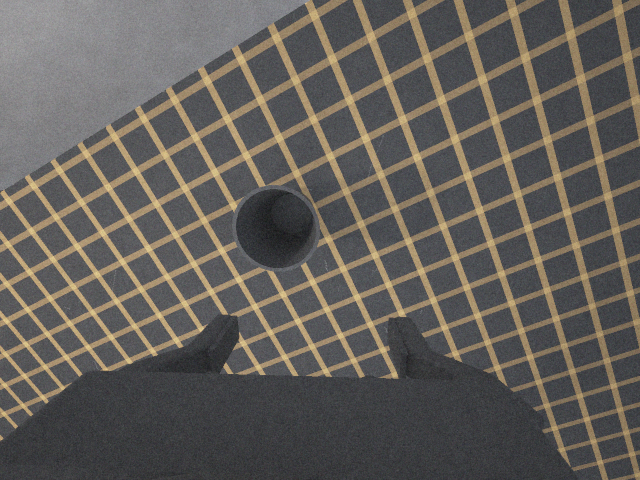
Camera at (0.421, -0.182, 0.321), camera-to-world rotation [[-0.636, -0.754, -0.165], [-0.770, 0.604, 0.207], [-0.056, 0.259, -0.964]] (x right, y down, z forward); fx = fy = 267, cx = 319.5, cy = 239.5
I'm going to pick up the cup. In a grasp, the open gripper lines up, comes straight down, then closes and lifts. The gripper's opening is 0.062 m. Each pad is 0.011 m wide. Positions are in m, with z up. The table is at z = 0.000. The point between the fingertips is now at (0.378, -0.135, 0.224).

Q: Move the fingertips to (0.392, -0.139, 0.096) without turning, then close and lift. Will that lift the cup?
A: No

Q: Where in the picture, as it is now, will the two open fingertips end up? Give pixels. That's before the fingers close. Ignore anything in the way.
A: (281, 228) and (353, 228)

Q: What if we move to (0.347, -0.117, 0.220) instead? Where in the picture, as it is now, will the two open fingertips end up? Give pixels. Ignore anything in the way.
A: (259, 387) and (393, 391)
